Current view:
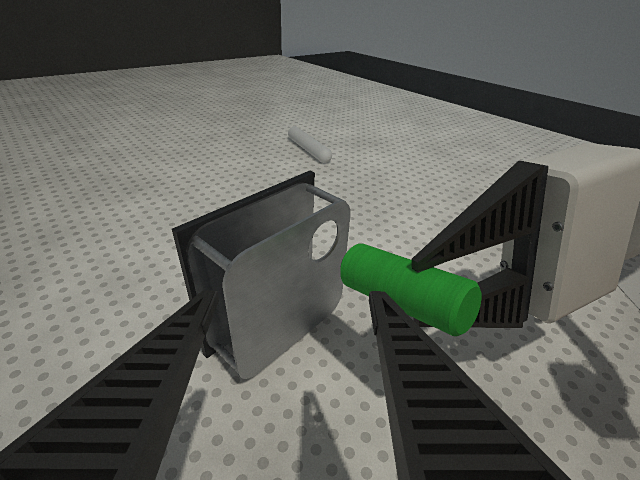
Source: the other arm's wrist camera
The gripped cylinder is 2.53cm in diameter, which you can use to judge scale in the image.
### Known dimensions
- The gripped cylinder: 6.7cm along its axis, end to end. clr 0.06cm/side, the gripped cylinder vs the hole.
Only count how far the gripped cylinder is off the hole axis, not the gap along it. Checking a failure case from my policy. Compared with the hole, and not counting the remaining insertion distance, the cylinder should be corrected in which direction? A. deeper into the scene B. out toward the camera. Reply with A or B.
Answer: A

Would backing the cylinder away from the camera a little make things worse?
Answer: No

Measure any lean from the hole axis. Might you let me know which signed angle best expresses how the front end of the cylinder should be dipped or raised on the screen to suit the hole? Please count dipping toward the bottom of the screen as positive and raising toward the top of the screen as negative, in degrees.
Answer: -7°

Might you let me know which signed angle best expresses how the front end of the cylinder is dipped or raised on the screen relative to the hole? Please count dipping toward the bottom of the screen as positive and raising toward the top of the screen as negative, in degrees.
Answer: +7°

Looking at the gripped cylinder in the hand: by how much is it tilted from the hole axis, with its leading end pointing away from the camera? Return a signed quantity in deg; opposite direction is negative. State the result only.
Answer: 14
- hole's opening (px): (325,241)
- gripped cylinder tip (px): (354,264)
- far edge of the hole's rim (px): (334,246)
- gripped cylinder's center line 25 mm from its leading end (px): (390,278)
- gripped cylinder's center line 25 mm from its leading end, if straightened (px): (392,286)
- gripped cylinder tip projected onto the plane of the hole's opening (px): (319,244)
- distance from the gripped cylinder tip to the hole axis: 4.9 mm
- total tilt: 15°
